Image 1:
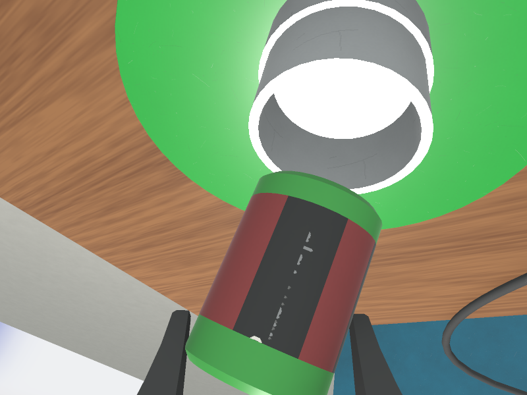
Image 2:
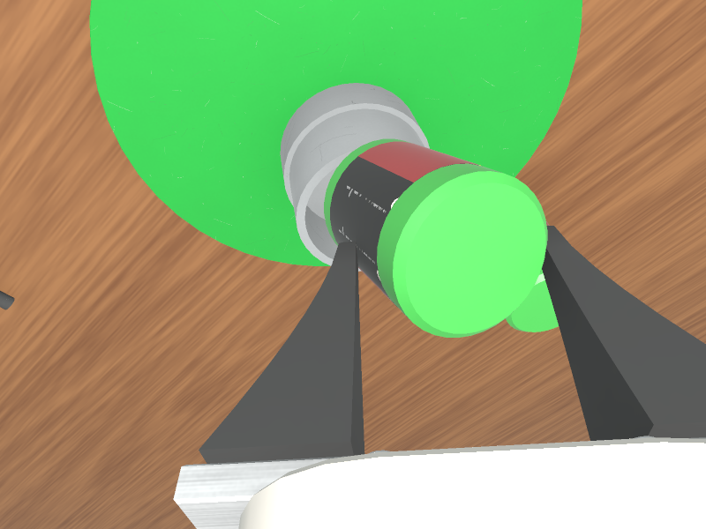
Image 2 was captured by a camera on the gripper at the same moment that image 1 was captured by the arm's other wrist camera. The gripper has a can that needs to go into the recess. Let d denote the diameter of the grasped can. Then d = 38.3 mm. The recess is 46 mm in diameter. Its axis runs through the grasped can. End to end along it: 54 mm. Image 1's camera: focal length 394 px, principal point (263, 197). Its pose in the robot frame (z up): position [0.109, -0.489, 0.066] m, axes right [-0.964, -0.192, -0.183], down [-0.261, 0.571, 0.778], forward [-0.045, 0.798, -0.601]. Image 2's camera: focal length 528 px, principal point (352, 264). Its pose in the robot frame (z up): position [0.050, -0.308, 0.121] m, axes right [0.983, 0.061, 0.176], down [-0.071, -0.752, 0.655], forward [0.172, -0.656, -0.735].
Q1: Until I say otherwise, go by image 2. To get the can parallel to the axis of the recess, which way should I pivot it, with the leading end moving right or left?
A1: right
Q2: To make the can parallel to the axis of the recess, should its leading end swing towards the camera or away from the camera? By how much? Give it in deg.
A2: towards, 16 degrees
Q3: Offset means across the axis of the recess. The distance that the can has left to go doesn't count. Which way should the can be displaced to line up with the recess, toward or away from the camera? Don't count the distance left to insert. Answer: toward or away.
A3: away
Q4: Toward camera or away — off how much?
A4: 13.1 mm toward the camera.
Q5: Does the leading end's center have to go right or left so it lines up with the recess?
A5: left
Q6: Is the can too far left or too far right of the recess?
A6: right
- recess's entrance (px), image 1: (336, 138)
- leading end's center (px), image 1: (319, 200)
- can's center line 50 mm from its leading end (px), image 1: (254, 369)
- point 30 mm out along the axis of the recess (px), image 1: (327, 223)
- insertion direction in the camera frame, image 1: [0.18, -0.78, 0.60]
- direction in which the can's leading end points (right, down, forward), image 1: [0.38, -0.88, 0.30]
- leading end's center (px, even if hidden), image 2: (382, 202)
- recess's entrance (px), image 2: (372, 214)
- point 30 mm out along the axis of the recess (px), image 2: (393, 273)
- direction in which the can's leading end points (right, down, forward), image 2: [-0.33, -0.34, 0.88]
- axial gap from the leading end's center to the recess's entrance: 1.28 cm
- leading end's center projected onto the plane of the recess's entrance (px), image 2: (374, 179)
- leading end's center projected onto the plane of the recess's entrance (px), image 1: (323, 169)
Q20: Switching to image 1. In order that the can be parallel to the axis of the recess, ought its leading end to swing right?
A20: no
